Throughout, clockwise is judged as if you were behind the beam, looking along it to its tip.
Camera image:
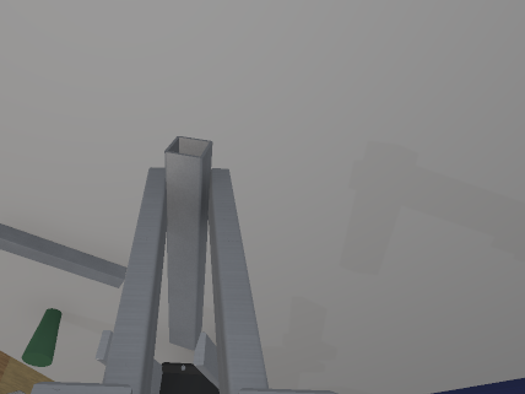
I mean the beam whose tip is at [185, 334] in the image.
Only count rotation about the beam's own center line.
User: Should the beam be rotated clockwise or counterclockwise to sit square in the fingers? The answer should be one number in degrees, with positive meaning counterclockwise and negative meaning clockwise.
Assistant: 18
